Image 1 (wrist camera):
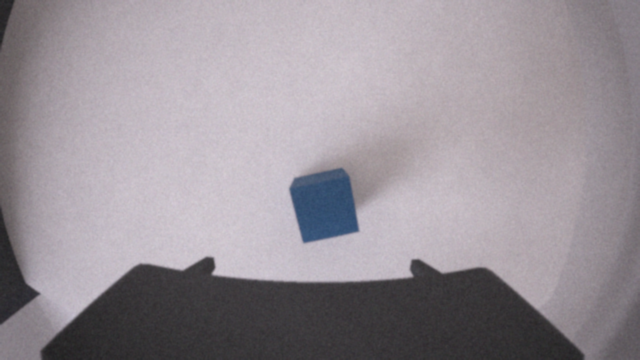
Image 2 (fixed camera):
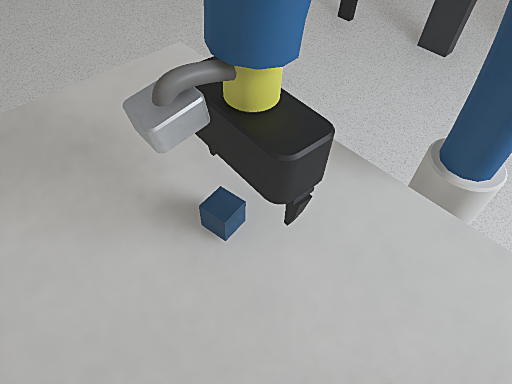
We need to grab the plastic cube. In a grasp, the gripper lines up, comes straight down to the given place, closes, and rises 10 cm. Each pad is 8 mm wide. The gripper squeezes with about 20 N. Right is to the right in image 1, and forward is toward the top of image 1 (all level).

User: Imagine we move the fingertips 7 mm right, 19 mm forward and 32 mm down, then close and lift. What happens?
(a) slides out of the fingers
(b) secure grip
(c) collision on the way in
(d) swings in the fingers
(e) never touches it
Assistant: b

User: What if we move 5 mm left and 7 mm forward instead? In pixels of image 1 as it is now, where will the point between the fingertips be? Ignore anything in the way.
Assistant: (302, 257)

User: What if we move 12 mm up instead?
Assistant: (312, 281)

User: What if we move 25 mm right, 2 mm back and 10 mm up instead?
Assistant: (363, 279)

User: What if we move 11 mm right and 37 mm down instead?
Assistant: (329, 239)
